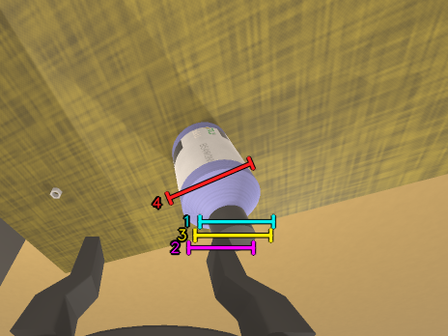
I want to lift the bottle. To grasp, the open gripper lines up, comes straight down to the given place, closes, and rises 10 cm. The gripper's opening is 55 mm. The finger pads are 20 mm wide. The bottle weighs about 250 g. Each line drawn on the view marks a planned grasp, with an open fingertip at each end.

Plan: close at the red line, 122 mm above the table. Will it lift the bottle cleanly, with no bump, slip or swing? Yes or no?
No
